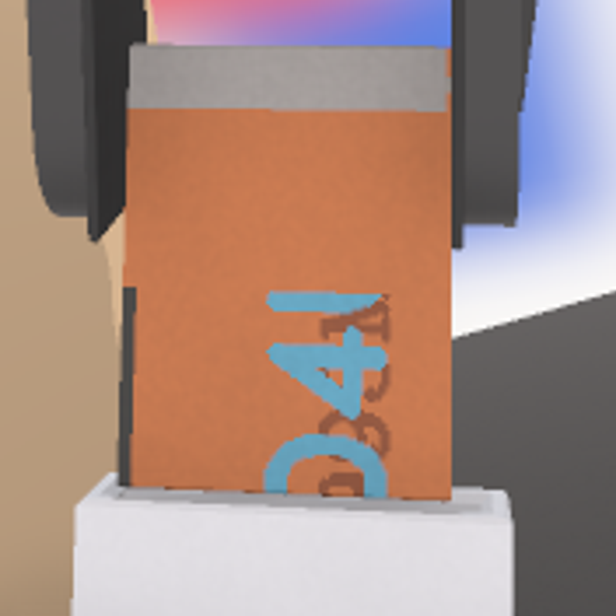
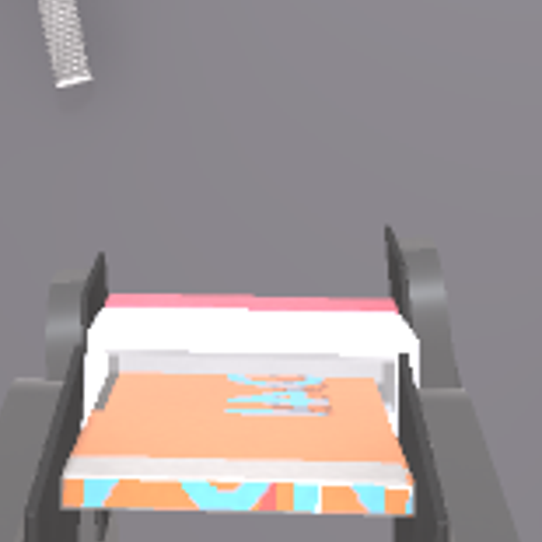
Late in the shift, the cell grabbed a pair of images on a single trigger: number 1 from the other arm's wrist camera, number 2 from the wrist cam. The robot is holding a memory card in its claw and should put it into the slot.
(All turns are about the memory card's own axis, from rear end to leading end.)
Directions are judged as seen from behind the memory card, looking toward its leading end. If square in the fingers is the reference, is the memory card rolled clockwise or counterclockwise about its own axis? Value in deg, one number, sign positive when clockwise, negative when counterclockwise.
0.0
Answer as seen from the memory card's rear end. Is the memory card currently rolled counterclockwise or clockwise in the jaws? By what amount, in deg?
0.0 degrees
